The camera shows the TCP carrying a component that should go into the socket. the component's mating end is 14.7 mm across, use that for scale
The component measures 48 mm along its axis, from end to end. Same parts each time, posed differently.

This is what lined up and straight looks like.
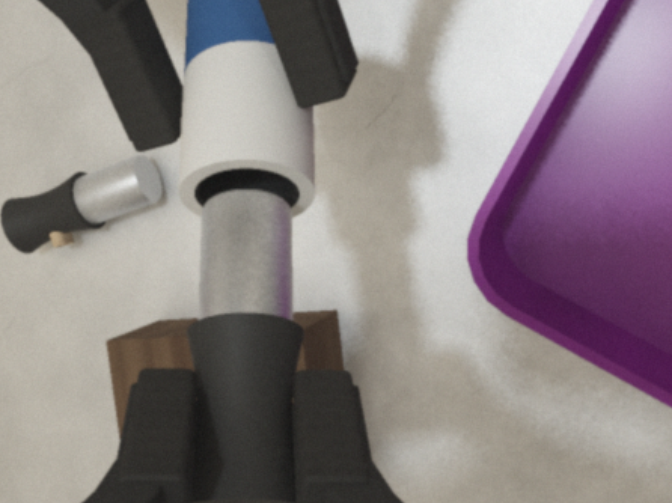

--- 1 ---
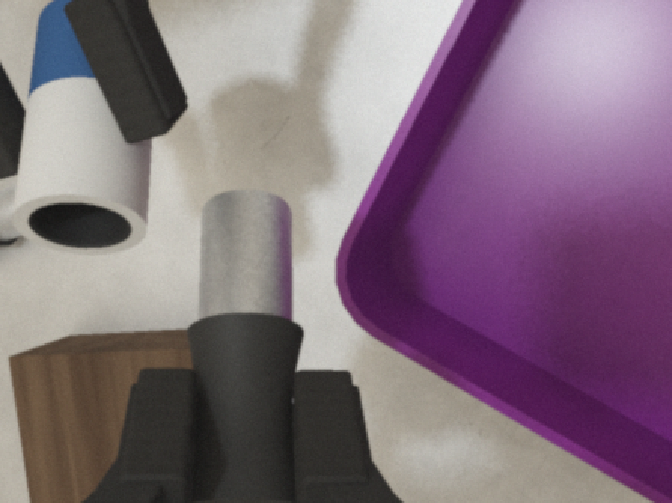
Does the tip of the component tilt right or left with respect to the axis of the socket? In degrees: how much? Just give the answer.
0 degrees

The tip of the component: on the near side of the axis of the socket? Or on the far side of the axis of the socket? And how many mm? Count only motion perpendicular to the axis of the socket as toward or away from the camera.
Near side, 9.7 mm

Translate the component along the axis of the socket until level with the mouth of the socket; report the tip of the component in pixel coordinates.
(246, 209)

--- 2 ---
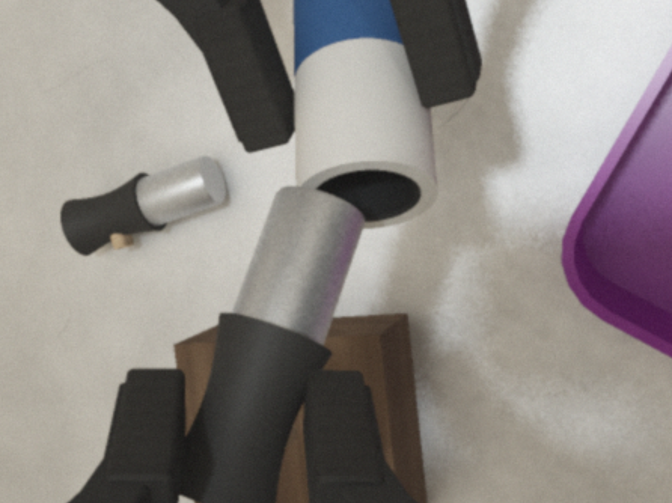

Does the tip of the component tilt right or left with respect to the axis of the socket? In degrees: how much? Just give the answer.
Right, 21 degrees

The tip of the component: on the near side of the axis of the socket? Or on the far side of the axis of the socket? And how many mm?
Near side, 3.2 mm

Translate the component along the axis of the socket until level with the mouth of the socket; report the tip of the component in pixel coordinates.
(320, 189)

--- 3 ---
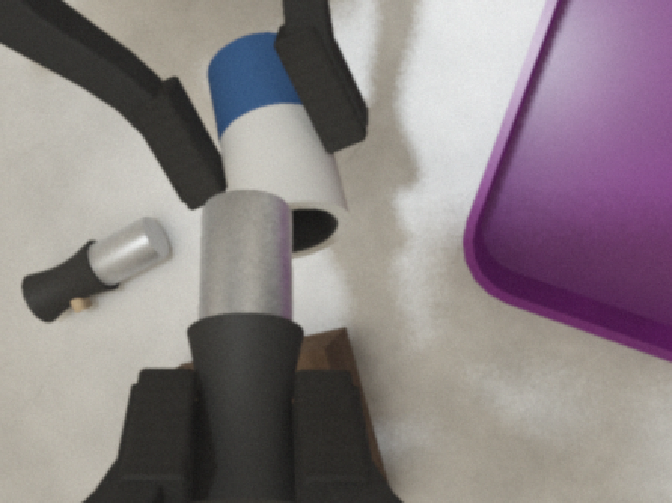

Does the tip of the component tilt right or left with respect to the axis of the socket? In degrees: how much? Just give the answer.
Right, 10 degrees

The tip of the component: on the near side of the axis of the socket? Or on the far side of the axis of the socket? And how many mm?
Near side, 27.5 mm

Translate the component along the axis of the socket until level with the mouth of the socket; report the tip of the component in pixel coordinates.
(237, 163)

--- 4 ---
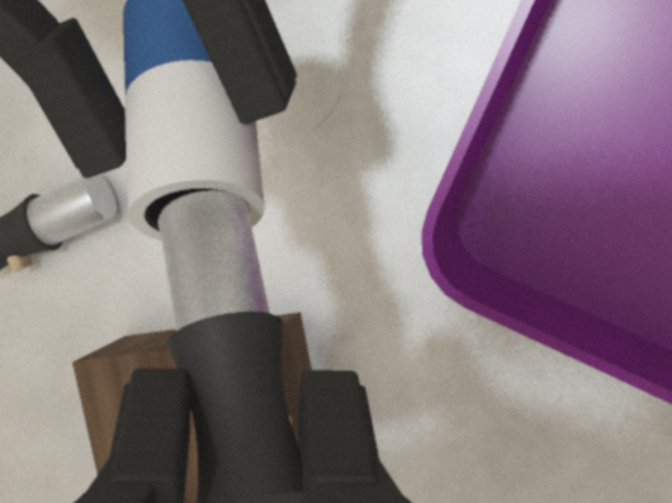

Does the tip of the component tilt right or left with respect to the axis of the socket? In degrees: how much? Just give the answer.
Left, 6 degrees

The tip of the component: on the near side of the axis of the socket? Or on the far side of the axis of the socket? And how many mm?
Near side, 2.1 mm

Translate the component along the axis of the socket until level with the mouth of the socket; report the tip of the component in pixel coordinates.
(202, 207)

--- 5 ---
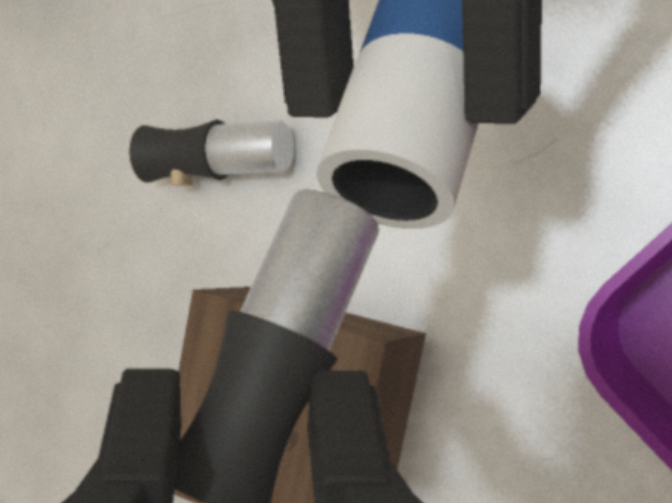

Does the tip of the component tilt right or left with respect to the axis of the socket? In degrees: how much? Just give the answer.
Right, 5 degrees

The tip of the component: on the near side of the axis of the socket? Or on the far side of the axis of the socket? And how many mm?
Near side, 0.7 mm

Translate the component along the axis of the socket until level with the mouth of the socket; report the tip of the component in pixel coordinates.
(348, 177)

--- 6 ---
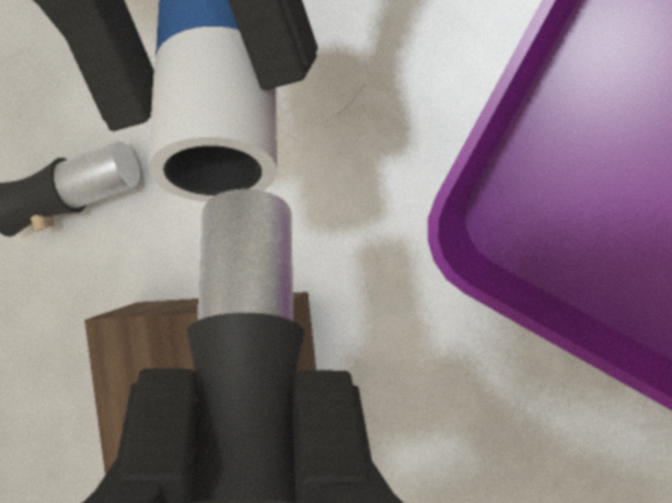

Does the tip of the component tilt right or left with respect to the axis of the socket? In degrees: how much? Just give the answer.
0 degrees

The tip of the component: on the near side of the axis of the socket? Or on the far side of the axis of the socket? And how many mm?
Near side, 6.9 mm

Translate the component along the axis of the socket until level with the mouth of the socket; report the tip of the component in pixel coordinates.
(247, 151)

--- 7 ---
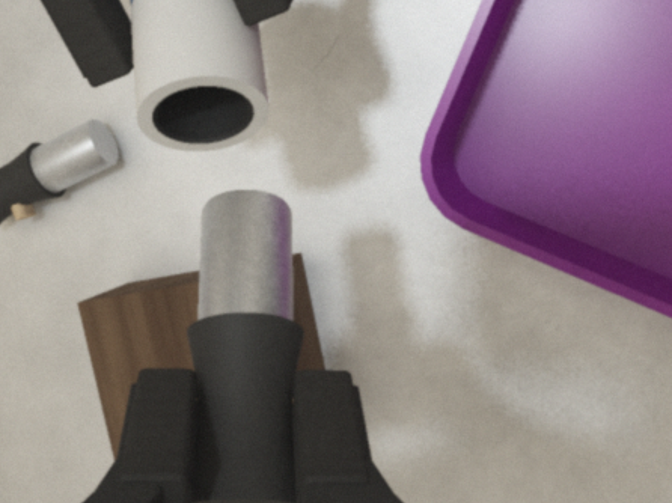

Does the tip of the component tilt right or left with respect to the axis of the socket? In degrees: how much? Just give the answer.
Right, 6 degrees

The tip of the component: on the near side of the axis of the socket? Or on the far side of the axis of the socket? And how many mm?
Far side, 1.5 mm

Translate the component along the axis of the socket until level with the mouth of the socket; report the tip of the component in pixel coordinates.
(237, 118)
